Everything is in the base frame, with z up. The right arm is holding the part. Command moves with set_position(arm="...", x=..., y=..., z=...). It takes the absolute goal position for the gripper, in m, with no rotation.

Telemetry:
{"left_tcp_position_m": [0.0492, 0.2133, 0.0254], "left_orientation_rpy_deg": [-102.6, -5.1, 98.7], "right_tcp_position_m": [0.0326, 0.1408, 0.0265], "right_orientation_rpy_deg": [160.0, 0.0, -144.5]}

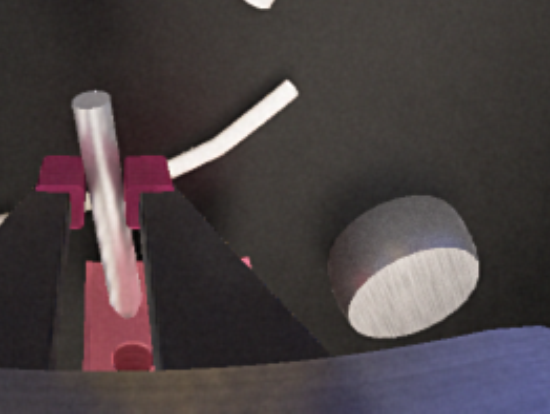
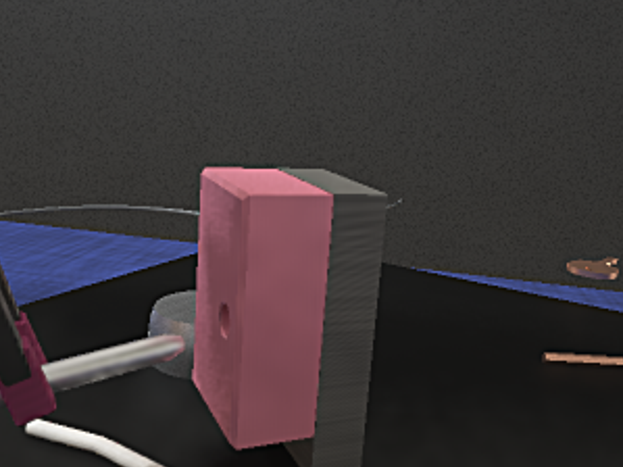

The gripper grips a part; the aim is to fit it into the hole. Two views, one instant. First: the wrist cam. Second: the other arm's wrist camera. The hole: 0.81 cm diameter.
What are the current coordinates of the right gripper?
[0.0326, 0.1408, 0.0265]
